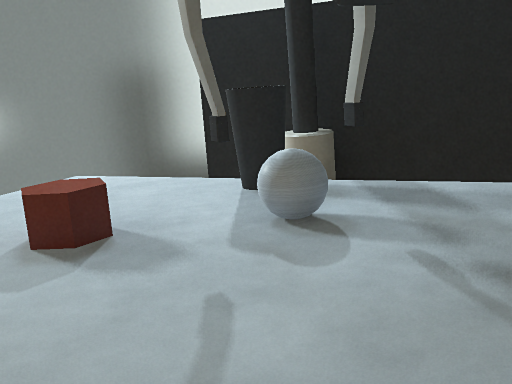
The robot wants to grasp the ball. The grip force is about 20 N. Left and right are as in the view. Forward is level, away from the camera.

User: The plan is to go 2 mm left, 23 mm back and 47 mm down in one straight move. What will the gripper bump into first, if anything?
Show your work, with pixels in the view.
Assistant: Path of the gripper's tip: [290, 132] to [293, 197]
Height above the table: 68 mm to 21 mm
Nothing is in the way.
Answer: Nothing
